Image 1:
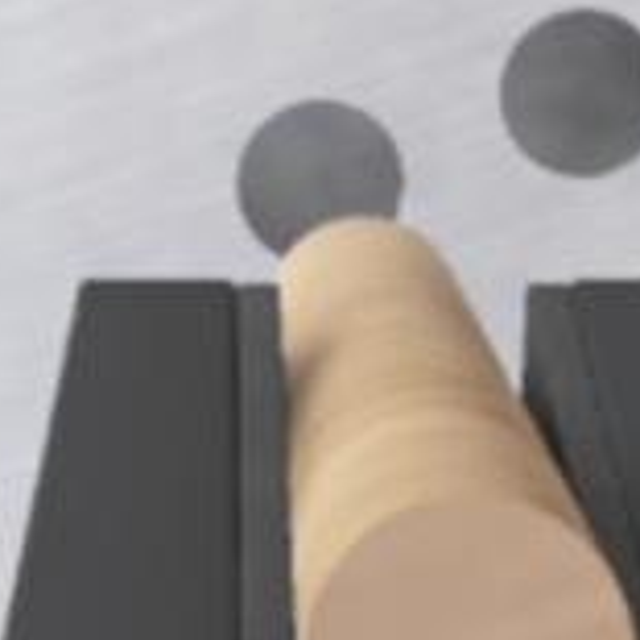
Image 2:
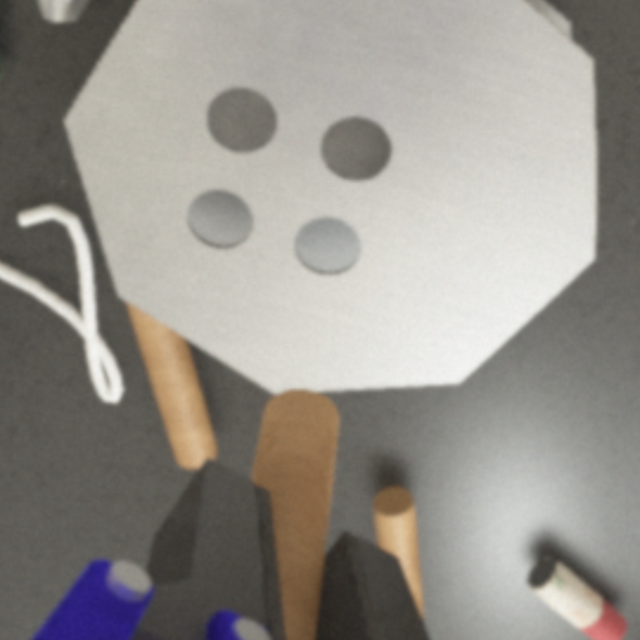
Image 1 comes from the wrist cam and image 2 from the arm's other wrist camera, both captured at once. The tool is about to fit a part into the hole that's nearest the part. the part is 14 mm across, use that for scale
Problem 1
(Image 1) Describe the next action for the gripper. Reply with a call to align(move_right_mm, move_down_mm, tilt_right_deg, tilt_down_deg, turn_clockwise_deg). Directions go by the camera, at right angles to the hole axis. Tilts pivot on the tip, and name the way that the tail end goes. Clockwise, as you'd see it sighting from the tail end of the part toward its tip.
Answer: align(-0.5, 0.1, 0, 0, 0)
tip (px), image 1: [365, 315]
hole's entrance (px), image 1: [320, 184]
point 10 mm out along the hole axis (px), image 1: [325, 200]
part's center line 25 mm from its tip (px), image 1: [389, 398]
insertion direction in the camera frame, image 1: [0.00, -0.05, 1.00]
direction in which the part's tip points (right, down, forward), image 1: [0.00, -0.05, 1.00]
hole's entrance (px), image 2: [327, 246]
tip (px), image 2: [301, 417]
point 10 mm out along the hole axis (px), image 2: [324, 268]
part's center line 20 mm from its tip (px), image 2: [289, 493]
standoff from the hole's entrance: 63.8 mm
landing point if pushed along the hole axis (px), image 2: [325, 246]
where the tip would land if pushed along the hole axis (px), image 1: [326, 183]
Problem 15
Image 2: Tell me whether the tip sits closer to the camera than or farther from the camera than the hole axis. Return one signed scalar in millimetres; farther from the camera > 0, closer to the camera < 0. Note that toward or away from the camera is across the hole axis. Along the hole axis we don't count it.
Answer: -0.1
